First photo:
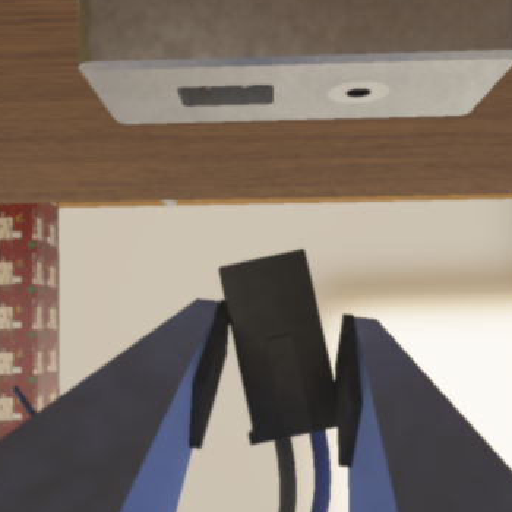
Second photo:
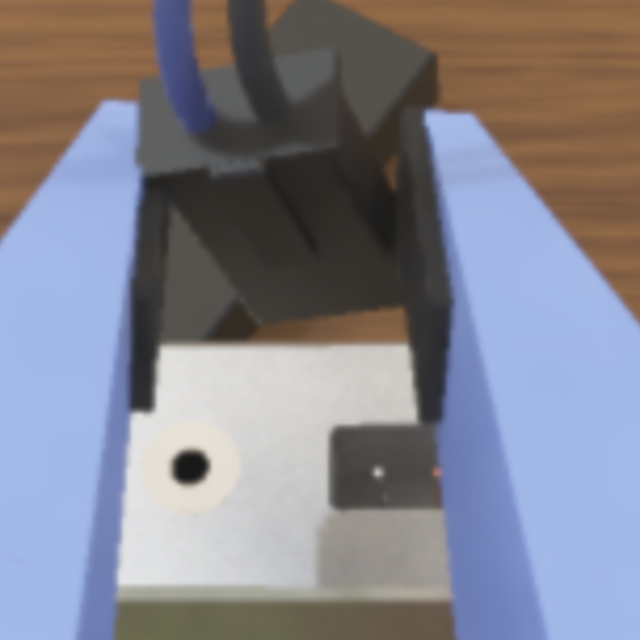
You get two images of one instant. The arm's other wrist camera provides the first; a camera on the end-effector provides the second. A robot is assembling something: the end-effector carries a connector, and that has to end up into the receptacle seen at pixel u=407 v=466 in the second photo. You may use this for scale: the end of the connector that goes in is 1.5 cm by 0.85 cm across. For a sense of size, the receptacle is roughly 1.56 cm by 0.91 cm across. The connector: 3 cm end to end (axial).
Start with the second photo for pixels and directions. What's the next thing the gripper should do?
Tilt the connector's rear end 11.5° right and 2.7° away from the camera, pivoting on its tip. Shift the connector 4.6 mm right and 7.0 mm towards the camera. Then guide it straight in.
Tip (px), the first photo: [262, 261]
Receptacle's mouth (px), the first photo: [226, 96]
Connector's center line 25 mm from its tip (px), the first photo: [293, 403]
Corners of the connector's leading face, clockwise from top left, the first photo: [217, 267], [304, 247], [303, 256], [222, 274]
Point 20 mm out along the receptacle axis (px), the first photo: [228, 215]
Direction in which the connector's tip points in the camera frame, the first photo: [-0.21, -0.97, 0.11]
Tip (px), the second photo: [335, 274]
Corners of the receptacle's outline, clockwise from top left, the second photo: [329, 424], [484, 423], [487, 510], [328, 510]
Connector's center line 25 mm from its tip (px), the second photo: [253, 142]
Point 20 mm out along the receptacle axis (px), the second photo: [397, 373]
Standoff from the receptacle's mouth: 27.0 mm
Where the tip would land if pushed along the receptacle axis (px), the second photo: [353, 407]
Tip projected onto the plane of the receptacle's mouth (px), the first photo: [259, 108]
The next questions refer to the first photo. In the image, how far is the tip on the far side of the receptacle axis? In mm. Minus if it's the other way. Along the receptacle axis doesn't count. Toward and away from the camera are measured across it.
6.2
